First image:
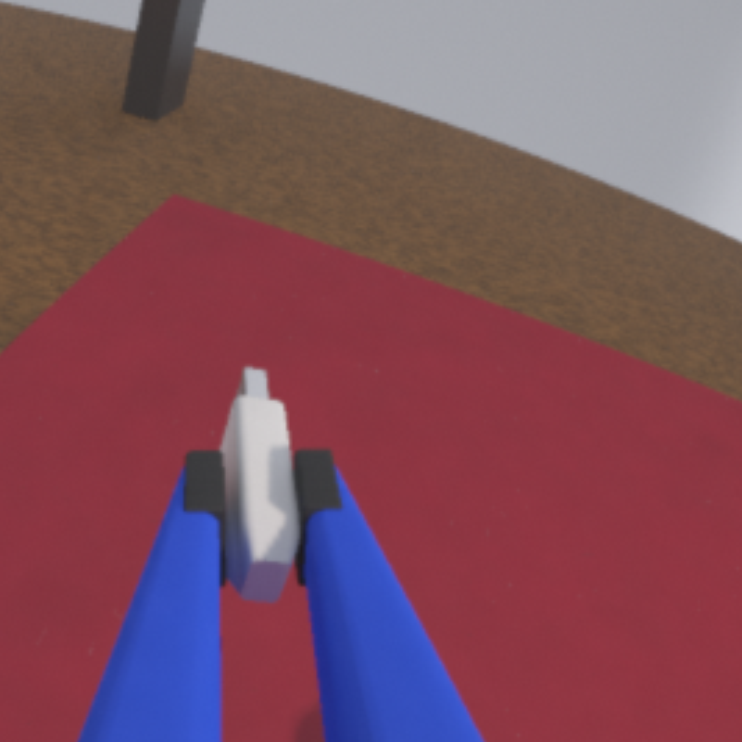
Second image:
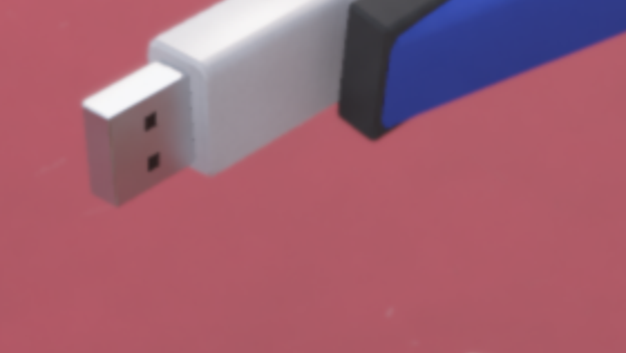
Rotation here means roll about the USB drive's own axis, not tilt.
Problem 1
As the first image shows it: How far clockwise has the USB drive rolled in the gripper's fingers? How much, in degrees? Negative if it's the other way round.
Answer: 12.3
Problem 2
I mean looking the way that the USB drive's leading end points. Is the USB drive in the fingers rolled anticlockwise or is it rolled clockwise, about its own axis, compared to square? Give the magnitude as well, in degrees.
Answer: 12.3° clockwise
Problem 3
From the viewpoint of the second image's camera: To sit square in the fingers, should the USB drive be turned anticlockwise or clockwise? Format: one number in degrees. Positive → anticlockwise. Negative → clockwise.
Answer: -12.3
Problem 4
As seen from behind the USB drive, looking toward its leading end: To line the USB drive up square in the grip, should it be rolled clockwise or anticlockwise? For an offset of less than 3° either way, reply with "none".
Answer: Anticlockwise
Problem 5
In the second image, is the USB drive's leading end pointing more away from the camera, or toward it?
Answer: Toward
